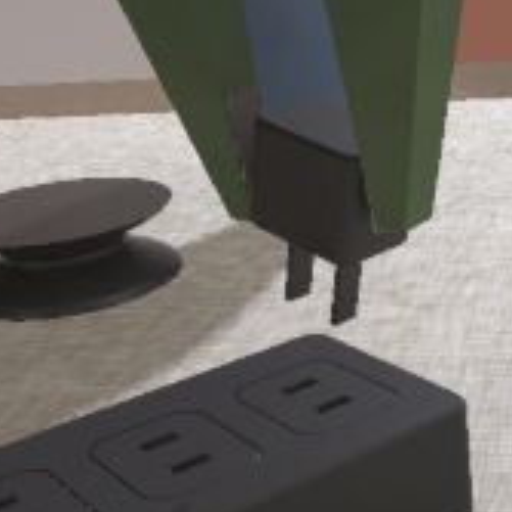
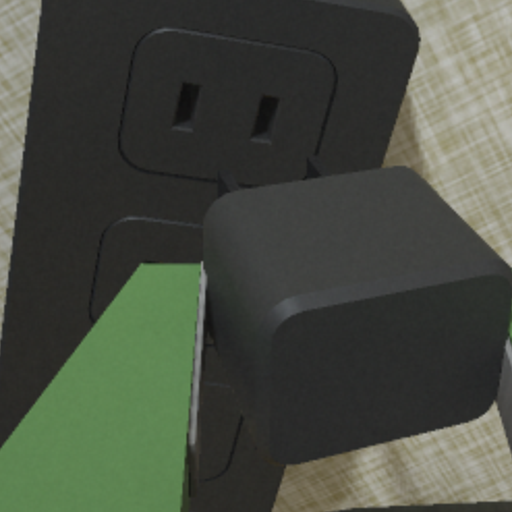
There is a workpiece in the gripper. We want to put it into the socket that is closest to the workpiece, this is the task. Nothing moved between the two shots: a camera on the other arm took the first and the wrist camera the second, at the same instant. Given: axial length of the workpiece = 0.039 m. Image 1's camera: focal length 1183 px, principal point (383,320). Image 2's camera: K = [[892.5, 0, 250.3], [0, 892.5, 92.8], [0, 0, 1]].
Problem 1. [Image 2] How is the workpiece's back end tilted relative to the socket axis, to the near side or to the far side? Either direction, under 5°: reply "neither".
neither

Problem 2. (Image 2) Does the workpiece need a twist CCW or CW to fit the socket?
It needs a 12° twist CW.

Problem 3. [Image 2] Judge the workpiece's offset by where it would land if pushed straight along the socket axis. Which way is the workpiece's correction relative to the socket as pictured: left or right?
Left

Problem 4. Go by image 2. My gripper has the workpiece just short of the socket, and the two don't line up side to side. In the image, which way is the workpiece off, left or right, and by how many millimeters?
Right, 4 mm

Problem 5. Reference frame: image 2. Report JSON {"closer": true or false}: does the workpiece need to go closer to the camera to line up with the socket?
{"closer": true}

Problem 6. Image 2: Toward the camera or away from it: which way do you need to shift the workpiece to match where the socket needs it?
Toward

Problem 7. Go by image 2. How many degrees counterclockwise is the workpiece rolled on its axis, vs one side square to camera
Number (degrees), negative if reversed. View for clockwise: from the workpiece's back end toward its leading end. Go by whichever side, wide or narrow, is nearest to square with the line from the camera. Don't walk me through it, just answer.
-29

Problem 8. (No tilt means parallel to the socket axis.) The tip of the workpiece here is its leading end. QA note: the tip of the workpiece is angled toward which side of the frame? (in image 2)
Left

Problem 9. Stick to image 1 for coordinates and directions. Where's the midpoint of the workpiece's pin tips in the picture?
(320,309)

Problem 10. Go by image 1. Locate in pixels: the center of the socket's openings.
(315,395)

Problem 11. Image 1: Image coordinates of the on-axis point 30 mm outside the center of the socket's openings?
(300,262)

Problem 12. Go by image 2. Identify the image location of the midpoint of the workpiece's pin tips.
(267,182)

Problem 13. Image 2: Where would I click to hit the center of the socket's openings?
(226,113)

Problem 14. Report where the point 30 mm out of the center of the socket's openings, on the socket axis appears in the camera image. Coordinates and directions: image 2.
(240,221)

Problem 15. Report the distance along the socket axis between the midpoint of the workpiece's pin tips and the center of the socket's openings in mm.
20 mm

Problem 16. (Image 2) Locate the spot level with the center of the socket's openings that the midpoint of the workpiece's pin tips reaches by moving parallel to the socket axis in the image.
(254,113)

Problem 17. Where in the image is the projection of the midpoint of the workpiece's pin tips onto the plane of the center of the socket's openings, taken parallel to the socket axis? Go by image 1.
(330,400)

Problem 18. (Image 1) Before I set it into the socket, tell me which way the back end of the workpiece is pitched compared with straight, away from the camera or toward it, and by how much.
Toward the camera by 8°

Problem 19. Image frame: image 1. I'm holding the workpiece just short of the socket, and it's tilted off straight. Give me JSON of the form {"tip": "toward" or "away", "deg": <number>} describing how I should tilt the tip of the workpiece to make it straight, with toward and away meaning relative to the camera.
{"tip": "toward", "deg": 8}
